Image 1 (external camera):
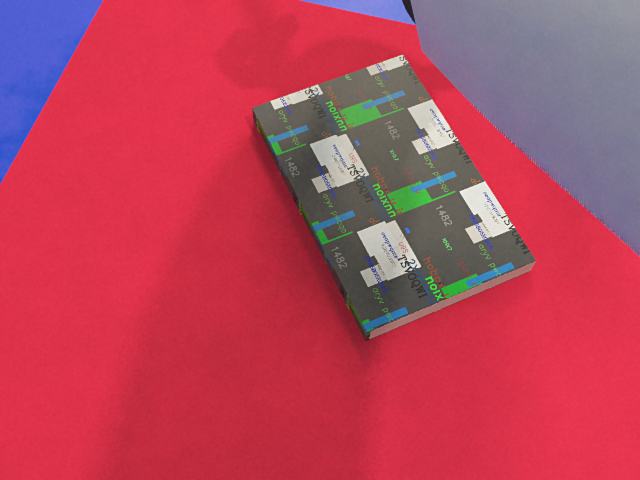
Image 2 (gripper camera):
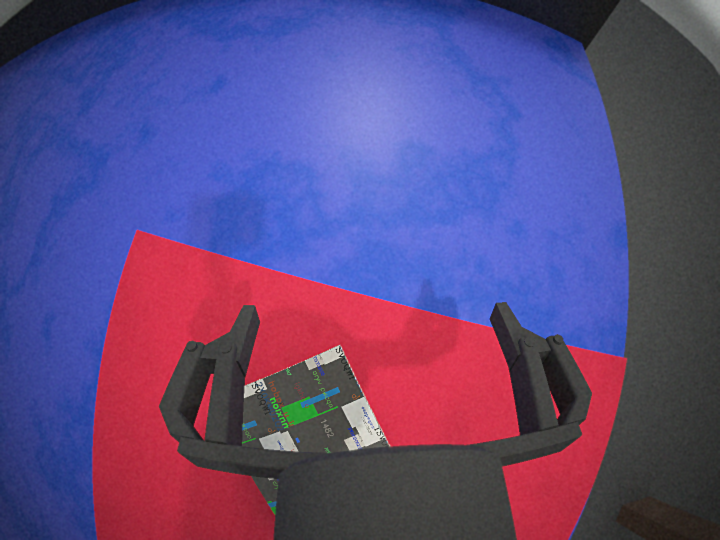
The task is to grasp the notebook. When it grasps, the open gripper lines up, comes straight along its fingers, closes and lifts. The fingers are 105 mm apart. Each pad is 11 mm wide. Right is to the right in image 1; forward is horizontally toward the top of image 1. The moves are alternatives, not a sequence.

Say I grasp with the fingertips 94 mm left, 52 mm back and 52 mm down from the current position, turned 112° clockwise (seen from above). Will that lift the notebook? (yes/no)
no

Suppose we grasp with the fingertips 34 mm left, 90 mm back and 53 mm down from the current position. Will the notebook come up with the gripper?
No.

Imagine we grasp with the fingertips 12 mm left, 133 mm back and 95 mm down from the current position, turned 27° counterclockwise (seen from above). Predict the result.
A finger hits the table on the way in.

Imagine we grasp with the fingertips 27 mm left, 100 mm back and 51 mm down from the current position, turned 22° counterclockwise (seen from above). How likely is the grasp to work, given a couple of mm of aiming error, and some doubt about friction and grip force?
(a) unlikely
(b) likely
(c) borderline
b

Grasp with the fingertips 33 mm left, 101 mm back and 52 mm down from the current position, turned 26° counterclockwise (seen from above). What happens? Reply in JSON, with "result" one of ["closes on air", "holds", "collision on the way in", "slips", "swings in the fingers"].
{"result": "holds"}

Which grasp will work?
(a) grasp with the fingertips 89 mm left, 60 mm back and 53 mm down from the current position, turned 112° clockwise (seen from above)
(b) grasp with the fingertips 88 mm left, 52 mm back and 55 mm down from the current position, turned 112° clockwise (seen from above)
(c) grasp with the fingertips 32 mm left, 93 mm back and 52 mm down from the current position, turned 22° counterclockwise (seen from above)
(c)

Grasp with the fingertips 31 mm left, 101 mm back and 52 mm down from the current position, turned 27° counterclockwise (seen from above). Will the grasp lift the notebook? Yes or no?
Yes

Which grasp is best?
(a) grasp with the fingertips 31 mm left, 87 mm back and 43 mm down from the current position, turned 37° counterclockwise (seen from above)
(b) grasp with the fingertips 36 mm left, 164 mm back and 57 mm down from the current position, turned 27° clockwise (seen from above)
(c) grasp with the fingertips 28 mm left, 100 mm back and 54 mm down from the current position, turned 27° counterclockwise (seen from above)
(c)

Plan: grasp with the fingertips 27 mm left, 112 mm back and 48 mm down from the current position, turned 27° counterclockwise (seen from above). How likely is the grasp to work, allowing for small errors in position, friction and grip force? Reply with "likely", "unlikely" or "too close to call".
too close to call

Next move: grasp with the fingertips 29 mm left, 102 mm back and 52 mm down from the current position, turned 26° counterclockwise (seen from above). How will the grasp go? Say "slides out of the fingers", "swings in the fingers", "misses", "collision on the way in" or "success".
success
